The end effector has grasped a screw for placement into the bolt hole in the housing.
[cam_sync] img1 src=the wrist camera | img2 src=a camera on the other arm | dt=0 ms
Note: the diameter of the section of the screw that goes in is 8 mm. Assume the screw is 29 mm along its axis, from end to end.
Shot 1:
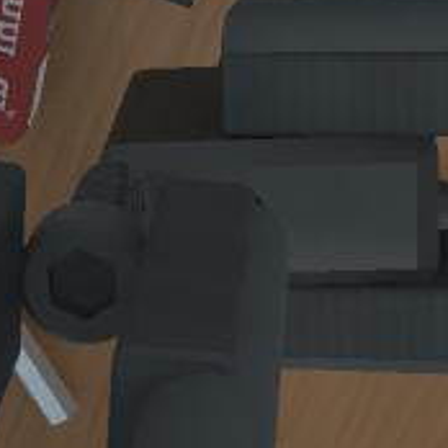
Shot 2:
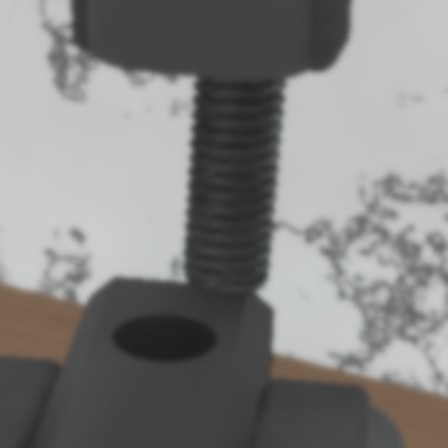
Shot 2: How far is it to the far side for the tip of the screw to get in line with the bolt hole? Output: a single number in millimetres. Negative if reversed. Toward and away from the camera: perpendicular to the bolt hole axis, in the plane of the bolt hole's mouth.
-11.5
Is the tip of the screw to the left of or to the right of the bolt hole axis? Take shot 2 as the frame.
right
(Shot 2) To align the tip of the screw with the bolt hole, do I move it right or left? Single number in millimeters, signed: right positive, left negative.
-5.1
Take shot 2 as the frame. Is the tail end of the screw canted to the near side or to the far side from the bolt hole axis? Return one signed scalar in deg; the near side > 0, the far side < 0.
+1
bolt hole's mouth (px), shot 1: [227, 222]
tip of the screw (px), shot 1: [114, 193]
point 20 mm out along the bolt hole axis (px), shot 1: [216, 291]
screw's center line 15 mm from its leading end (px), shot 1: [98, 237]
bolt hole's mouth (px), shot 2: [164, 337]
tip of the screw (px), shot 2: [225, 276]
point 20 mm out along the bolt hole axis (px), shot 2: [170, 107]
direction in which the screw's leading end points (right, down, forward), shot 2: [-0.07, 0.83, 0.55]
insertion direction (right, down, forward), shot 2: [-0.05, 0.84, 0.53]
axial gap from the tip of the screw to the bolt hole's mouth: 0.5 mm
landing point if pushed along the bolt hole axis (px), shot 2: [225, 281]
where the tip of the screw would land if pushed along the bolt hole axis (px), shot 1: [114, 191]
